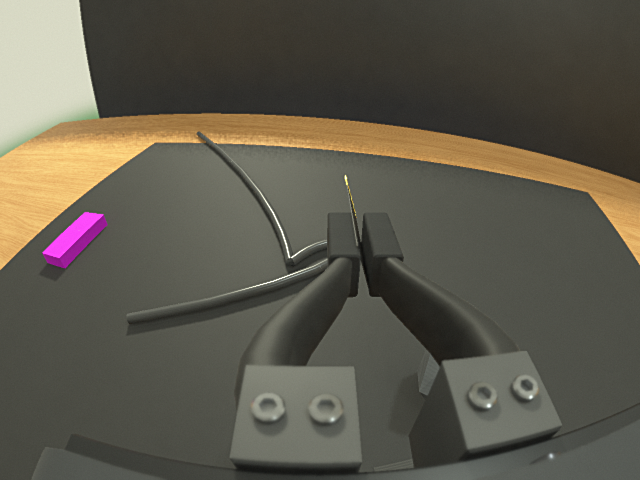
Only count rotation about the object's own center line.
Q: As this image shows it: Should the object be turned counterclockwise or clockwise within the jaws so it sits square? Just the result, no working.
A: Clockwise
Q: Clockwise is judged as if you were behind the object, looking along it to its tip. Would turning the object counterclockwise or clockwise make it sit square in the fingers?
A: Clockwise
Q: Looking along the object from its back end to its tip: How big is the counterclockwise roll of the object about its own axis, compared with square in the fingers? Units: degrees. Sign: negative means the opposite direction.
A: +16
